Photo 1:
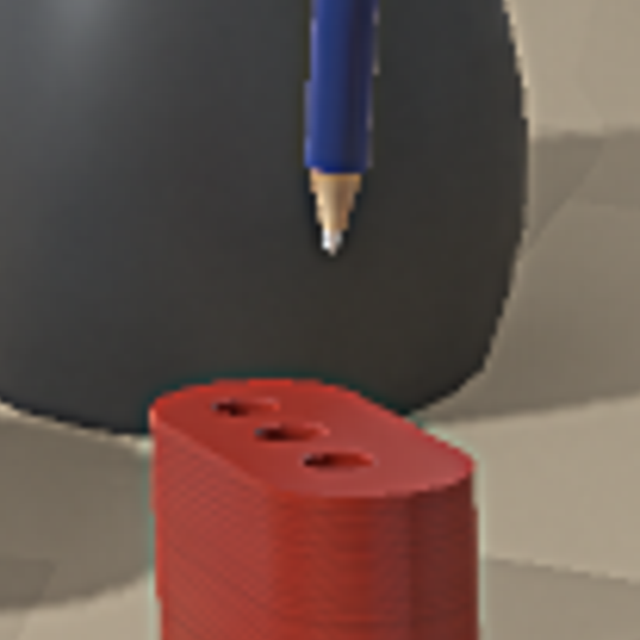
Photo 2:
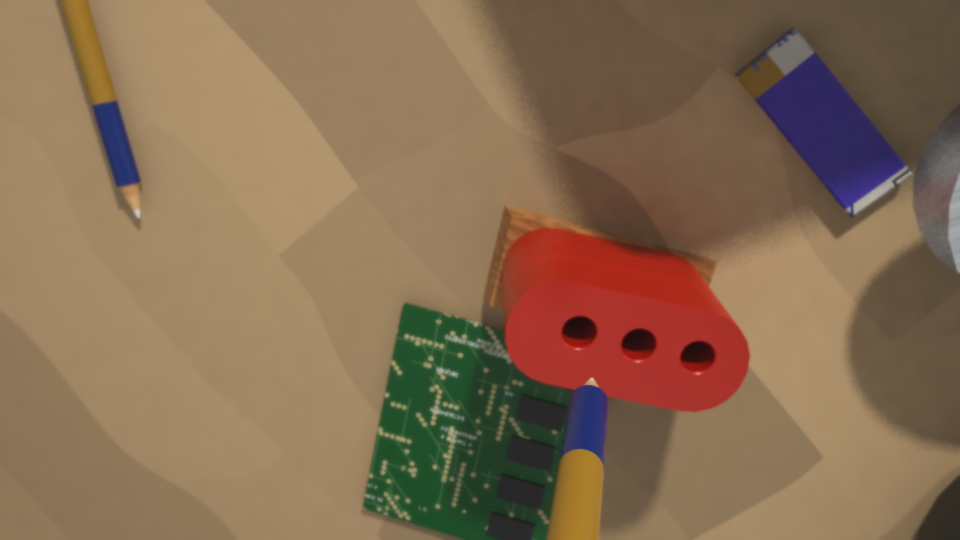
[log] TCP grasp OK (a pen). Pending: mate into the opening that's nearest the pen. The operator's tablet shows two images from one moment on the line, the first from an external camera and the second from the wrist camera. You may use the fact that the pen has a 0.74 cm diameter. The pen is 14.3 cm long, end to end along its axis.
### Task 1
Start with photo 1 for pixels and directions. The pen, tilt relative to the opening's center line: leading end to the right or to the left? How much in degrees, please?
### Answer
Left, 5°
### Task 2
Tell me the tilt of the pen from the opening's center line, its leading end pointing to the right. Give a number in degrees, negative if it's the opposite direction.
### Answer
-5
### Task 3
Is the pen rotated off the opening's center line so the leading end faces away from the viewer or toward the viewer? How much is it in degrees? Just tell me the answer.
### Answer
Away, 8°
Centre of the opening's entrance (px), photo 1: [338, 459]
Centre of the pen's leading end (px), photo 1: [332, 251]
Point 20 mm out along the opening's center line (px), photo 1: [333, 289]
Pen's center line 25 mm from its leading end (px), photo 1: [343, 43]
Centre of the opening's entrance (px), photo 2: [579, 332]
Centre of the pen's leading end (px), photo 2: [591, 379]
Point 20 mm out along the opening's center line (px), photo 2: [589, 370]
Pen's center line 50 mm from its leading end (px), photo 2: [575, 519]
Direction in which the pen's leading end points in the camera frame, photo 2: [0.17, -0.29, 0.94]
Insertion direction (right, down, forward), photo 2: [0.01, -0.32, 0.95]
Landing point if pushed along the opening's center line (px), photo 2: [579, 333]
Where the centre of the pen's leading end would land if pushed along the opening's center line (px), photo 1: [338, 459]
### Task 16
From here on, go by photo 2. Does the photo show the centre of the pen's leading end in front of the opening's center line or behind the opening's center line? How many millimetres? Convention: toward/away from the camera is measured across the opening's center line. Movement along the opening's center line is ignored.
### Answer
0.0 mm
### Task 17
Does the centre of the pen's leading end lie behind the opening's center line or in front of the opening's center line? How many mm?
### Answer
0.0 mm
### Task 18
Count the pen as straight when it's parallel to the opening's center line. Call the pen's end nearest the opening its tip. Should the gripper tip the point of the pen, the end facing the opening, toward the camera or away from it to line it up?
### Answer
Toward the camera
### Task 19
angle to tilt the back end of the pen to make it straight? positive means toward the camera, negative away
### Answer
-4°
